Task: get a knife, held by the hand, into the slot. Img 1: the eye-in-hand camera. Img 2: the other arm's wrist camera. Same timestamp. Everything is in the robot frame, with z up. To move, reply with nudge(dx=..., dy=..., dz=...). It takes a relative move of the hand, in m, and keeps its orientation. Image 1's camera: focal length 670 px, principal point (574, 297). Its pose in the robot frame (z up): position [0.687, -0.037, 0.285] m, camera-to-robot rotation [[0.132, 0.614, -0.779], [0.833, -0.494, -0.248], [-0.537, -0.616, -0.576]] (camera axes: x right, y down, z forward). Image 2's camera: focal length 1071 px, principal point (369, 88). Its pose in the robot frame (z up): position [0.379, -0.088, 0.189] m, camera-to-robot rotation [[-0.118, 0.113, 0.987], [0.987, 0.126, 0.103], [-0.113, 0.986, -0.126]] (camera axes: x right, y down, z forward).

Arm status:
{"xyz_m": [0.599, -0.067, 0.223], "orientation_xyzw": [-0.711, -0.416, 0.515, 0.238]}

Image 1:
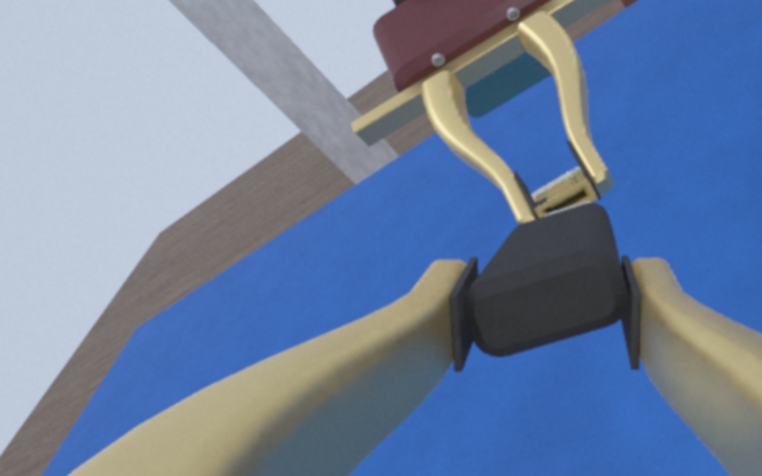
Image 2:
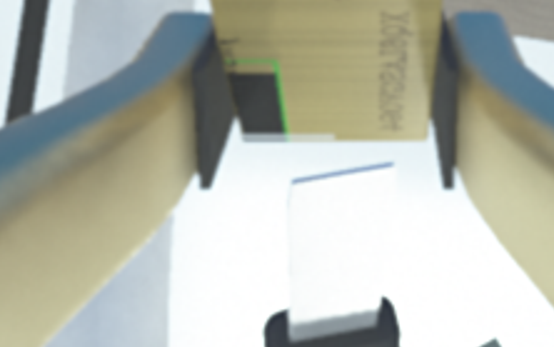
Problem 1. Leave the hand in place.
nudge(dx=0.000, dy=0.000, dz=0.000)
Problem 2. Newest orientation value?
[-0.711, -0.416, 0.515, 0.238]
